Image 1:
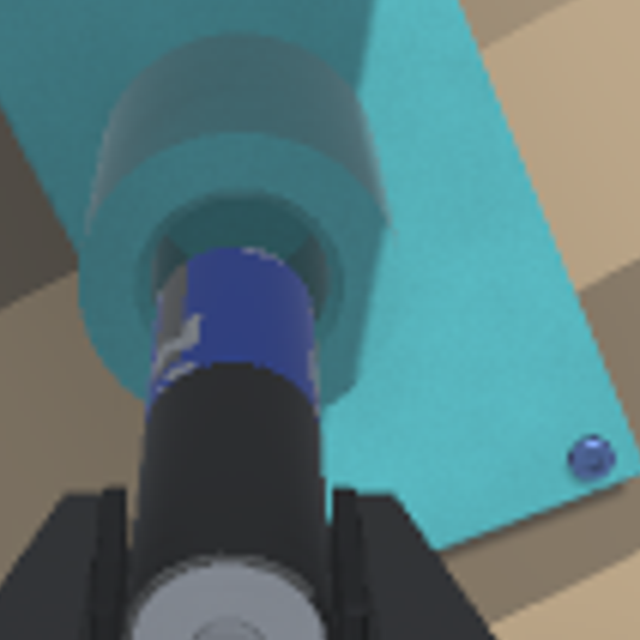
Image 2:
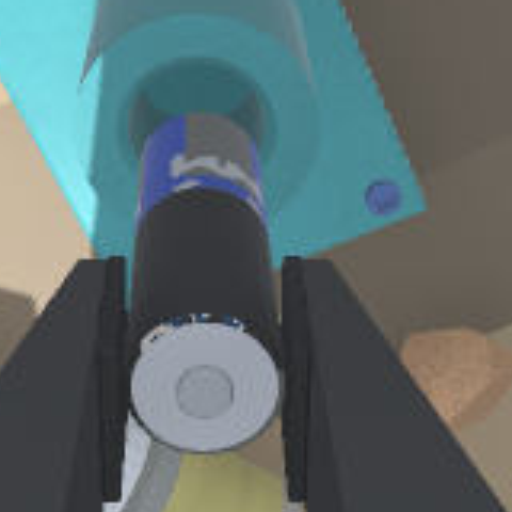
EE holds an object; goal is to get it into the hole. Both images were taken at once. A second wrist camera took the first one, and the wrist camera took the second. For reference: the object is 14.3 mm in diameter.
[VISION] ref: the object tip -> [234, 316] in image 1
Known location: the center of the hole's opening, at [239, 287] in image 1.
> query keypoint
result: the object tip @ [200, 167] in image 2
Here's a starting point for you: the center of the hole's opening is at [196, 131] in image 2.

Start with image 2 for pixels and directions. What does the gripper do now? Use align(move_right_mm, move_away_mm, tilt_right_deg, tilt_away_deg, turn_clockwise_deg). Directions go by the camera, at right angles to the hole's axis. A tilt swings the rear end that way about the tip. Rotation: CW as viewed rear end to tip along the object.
align(-0.4, -0.9, 0, 2, 0)
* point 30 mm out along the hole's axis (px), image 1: [240, 435]
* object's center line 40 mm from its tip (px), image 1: [230, 562]
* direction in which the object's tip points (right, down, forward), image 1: [0.01, -0.47, 0.88]
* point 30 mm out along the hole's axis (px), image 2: [195, 242]
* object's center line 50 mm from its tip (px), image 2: [204, 388]
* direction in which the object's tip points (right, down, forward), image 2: [-0.01, -0.39, 0.92]
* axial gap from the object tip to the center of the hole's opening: 9 mm
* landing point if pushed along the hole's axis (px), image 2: [200, 138]
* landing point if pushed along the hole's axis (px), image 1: [234, 279]
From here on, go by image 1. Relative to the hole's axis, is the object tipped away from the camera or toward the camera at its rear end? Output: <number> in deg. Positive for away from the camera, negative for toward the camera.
2
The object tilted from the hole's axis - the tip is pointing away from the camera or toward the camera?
toward
